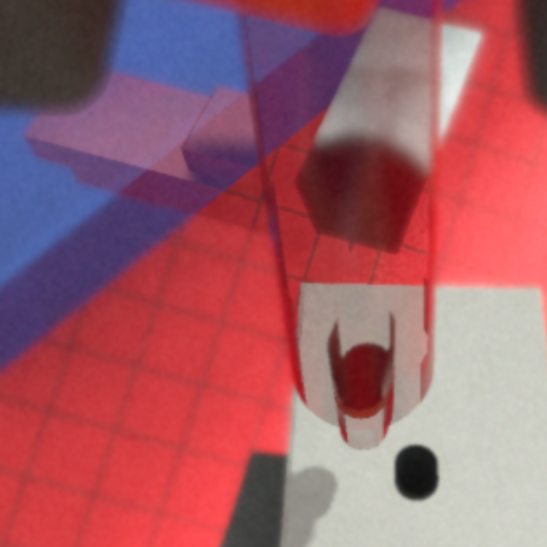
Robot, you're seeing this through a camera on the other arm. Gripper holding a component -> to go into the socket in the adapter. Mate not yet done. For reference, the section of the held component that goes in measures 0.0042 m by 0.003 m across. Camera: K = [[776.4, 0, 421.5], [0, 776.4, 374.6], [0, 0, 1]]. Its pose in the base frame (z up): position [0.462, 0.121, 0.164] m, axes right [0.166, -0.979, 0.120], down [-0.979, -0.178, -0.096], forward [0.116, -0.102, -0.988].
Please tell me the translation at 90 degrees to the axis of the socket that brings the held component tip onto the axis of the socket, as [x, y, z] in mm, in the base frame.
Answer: [0.7, -3.4, 0.1]

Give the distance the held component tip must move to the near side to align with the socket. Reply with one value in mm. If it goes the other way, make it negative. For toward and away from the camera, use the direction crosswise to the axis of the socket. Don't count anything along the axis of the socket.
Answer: -0.3

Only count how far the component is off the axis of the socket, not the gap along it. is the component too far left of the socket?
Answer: yes

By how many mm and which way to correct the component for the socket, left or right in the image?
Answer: 3.5 mm right

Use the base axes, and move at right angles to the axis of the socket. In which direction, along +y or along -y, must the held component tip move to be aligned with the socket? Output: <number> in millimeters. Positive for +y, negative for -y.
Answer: -3.4

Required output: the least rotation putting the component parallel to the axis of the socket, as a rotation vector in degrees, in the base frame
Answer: [0, 4, -1]

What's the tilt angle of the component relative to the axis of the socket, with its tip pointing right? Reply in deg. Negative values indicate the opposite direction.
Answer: 1

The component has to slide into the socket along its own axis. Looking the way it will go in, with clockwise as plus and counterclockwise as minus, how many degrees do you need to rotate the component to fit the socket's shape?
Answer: -18°

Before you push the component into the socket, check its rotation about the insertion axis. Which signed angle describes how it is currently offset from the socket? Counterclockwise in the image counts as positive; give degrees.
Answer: -18°

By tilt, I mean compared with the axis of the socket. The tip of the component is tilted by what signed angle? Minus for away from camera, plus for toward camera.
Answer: -4°

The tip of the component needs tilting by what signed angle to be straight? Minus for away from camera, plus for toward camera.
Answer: +4°

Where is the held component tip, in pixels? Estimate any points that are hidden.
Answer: (366, 419)

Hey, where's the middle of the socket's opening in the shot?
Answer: (416, 472)

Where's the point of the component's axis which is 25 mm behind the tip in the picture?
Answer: (347, 124)

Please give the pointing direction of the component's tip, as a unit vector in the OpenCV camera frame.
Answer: [-0.04, 0.44, 0.90]

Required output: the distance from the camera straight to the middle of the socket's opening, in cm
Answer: 5.6 cm

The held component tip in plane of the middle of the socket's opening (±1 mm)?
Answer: no

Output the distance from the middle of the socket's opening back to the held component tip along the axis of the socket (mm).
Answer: 8.4 mm

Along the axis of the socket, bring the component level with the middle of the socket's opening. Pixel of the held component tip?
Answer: (367, 473)

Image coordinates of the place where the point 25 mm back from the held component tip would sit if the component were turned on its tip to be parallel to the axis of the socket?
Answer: (362, 85)

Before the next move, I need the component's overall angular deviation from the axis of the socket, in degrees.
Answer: 4°
